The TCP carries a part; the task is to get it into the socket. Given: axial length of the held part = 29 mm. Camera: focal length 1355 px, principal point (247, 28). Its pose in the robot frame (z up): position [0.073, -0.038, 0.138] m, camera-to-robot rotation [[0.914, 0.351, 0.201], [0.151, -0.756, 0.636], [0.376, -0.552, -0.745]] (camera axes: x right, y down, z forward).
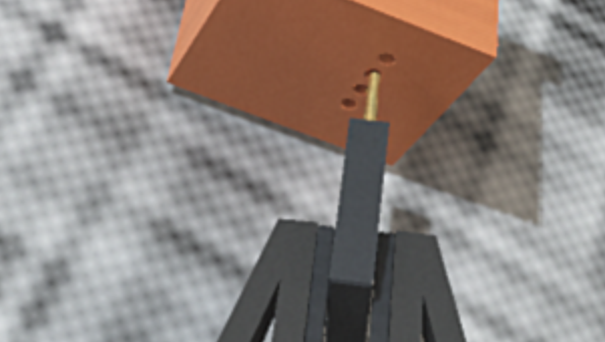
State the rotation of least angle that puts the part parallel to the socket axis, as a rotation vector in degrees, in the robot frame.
[0, 0, 0]
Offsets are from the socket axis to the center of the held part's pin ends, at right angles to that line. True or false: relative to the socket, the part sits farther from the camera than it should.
False
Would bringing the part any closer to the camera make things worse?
Yes
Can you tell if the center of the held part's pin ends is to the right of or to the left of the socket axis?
Right
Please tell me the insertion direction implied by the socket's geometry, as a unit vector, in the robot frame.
[0.00, 1.00, 0.00]
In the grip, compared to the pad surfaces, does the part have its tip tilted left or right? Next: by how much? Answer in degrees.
Right, 1°
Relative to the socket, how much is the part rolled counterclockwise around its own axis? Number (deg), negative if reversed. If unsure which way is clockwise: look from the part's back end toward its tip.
23
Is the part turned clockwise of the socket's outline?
No.
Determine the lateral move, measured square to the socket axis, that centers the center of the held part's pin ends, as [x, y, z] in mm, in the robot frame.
[0.0, 0.0, -2.5]
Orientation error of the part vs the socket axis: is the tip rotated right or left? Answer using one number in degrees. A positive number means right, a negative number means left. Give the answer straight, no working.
0
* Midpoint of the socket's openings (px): (367, 82)
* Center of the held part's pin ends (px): (372, 103)
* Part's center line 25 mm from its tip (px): (350, 288)
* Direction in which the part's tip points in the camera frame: [0.15, -0.76, 0.64]
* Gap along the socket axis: 4.9 mm
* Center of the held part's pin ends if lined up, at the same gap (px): (363, 114)
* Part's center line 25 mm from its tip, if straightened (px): (350, 288)
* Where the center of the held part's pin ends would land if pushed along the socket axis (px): (376, 71)
